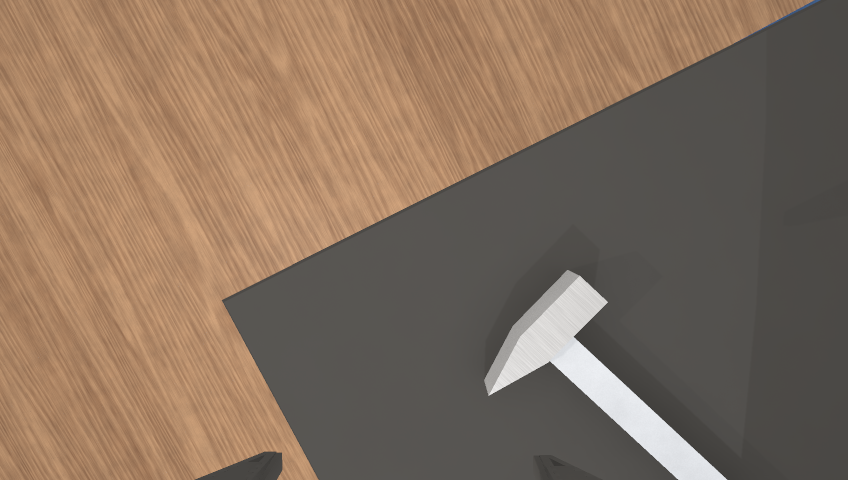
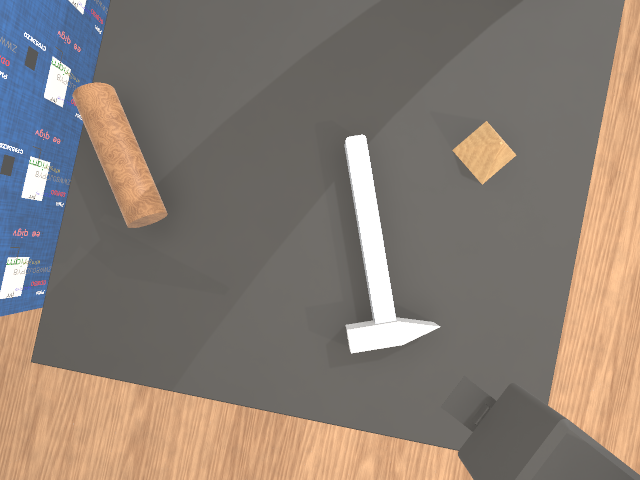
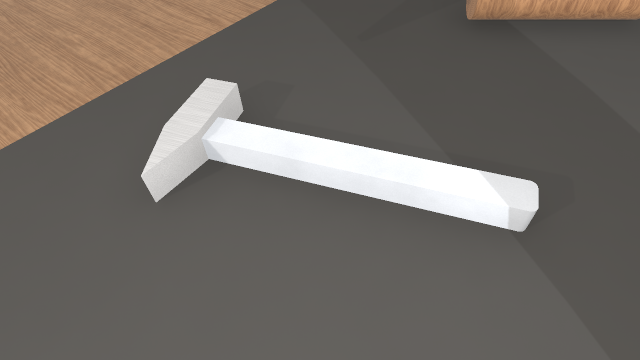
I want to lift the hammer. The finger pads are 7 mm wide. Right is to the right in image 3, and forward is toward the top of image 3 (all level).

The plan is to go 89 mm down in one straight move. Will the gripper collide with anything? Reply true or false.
false
